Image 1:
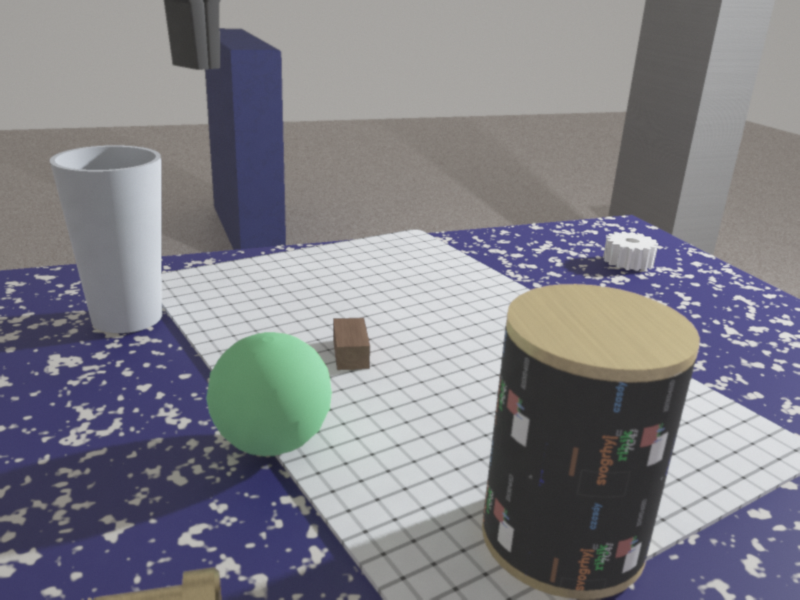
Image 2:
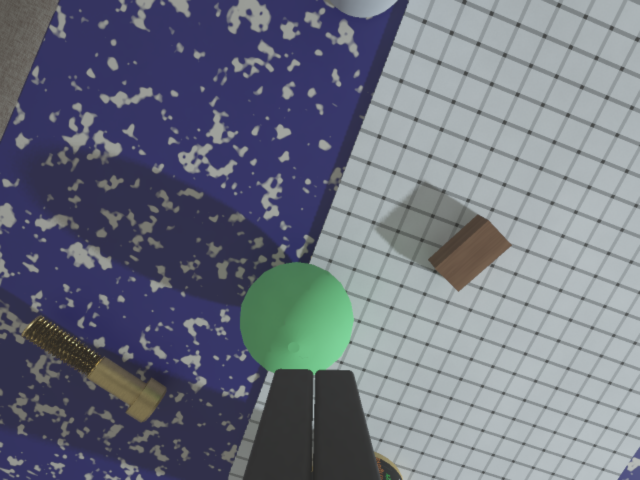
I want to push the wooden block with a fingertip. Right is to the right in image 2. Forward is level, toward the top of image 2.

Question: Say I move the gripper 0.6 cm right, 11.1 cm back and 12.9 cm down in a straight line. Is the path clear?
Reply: Yes.
